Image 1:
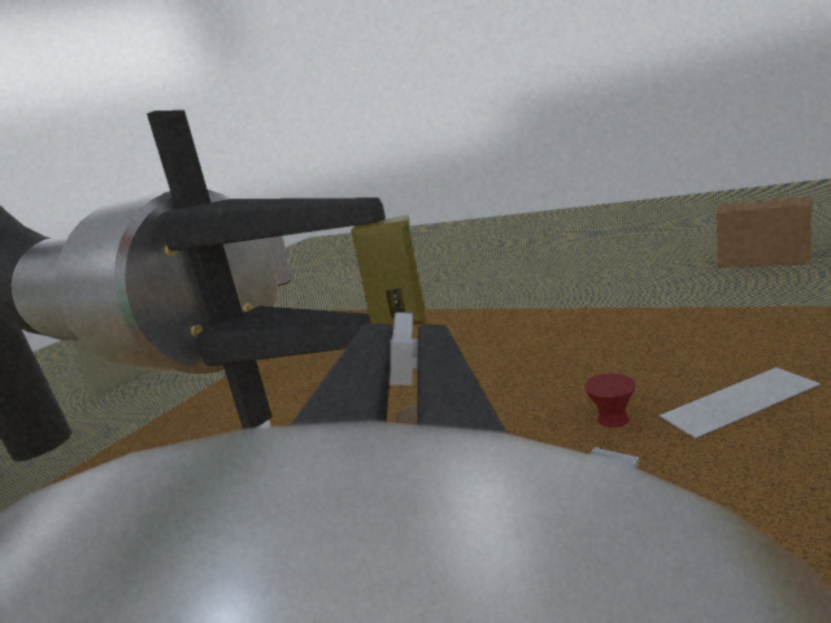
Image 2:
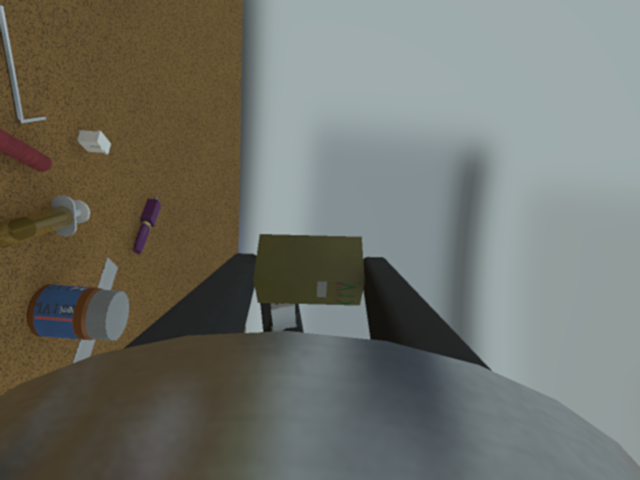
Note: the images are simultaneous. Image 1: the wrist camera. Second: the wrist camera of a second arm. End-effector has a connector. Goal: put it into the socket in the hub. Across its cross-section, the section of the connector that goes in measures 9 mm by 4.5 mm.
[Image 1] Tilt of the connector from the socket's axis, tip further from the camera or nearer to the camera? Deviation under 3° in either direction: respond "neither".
neither

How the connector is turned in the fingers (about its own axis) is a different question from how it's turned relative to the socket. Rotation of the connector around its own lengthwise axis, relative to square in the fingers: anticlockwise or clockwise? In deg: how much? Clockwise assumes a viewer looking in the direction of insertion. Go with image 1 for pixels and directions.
0.0°

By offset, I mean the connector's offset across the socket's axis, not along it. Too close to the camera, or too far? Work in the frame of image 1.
Too far.

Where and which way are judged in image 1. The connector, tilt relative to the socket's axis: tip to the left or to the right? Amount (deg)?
0.1° left

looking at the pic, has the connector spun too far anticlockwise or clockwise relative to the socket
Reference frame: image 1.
clockwise

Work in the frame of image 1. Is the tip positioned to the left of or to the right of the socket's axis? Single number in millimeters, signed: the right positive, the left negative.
3.0
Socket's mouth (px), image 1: (395, 303)
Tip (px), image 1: (403, 328)
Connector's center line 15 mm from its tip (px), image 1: (402, 347)
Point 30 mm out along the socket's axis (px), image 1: (391, 335)
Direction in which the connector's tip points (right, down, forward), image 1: [0.01, -0.29, 0.96]
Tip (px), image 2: (282, 302)
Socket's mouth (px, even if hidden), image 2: (286, 282)
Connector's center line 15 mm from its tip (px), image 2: (283, 320)
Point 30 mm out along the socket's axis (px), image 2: (289, 323)
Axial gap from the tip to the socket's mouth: 17.9 mm
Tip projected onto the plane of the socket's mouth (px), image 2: (279, 276)
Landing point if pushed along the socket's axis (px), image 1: (405, 310)

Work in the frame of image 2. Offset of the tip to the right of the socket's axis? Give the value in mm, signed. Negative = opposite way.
-2.2

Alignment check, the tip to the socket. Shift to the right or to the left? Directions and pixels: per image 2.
Right
